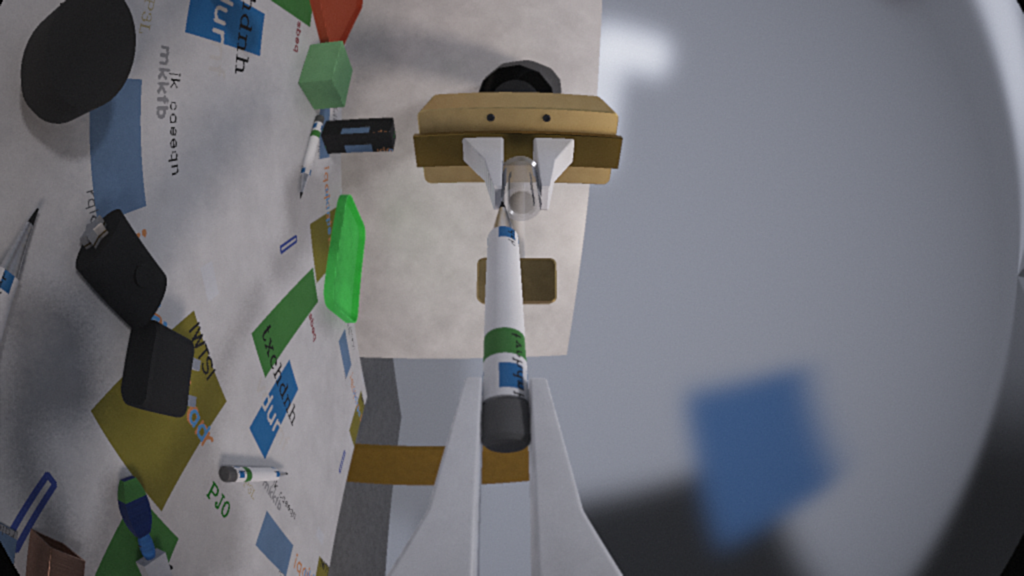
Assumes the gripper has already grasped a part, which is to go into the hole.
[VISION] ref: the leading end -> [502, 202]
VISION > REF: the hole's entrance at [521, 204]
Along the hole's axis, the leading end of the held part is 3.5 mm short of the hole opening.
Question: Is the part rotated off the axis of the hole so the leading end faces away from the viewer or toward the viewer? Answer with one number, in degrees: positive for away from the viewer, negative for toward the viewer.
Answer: -0.5

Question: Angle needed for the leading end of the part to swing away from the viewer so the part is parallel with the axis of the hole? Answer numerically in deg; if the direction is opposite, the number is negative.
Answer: +0.5

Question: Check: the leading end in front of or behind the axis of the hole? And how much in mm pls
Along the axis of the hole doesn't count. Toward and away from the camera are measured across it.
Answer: 3 mm in front

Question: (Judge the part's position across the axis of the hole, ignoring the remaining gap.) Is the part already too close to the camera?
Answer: Yes

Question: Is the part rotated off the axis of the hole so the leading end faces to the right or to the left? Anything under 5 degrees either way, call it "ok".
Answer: ok

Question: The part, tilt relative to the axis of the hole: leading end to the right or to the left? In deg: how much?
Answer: 1.3 degrees left

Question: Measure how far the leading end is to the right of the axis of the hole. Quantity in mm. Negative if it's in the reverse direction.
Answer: -9

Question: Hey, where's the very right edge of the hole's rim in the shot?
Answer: [534, 204]

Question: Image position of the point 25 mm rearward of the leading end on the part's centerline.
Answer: [502, 234]

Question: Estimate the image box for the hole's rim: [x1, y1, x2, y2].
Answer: [508, 192, 534, 215]

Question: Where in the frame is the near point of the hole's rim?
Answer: [521, 192]

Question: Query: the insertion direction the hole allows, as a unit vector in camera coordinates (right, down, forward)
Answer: [0.00, -0.65, 0.76]

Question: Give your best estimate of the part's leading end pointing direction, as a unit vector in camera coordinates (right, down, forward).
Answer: [-0.02, -0.66, 0.75]

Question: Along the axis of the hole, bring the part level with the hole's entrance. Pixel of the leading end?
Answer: [502, 198]
